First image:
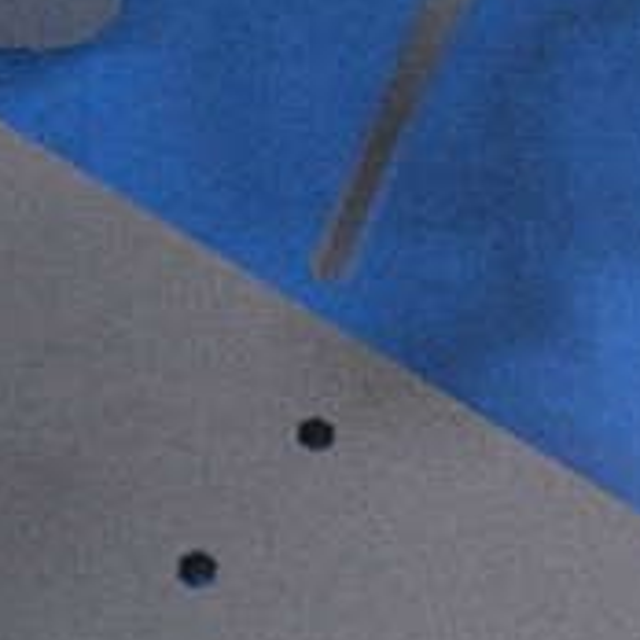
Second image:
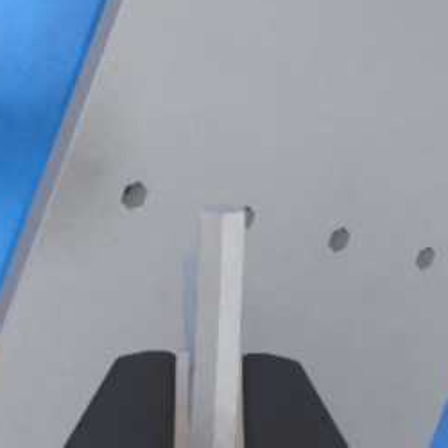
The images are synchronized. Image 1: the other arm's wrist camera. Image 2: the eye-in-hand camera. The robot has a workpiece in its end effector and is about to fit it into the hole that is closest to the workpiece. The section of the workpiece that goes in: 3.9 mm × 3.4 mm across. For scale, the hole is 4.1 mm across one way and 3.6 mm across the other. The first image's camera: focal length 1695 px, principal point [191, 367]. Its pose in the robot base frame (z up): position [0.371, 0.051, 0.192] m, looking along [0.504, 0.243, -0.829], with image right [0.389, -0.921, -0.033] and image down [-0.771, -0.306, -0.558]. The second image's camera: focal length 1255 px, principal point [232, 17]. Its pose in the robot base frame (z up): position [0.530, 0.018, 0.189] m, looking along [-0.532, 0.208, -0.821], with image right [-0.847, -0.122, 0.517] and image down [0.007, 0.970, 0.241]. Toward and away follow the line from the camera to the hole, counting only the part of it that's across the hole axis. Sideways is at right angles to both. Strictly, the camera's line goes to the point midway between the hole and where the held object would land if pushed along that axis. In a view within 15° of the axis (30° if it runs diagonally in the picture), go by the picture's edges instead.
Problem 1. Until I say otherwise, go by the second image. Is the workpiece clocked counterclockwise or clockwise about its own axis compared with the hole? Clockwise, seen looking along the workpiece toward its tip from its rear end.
Counterclockwise
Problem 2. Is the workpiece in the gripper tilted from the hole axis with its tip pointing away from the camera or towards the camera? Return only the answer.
Away
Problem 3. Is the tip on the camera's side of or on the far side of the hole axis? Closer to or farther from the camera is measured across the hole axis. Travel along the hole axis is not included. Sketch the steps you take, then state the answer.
The second image: tip at [196, 268], hole at [134, 195]
The first image: tip at [329, 274], hole at [316, 434]
Let g be the gap along the axis, d the offset away from the second image's camera, and s the offset downward in the second image
s ≈ 2.1 mm
In the second image it looks 10.9 mm out along the axis: 0.58 g + 0.82 d - 0.01 s = 10.9
In the first image it looks 14.0 mm out along the axis: 0.53 g - 0.48 d + 0.71 s = 14.0
Solving: g = 21.7 mm, d = -2.1 mm
Answer: Camera's side
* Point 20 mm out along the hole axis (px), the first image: [322, 313]
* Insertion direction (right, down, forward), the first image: [0.03, 0.56, 0.83]
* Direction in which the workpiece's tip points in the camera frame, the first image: [-0.31, 0.80, 0.51]
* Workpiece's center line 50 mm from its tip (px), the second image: [212, 432]
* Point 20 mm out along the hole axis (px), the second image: [210, 255]
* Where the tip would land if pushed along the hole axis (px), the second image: [114, 200]
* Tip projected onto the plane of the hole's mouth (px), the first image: [322, 409]
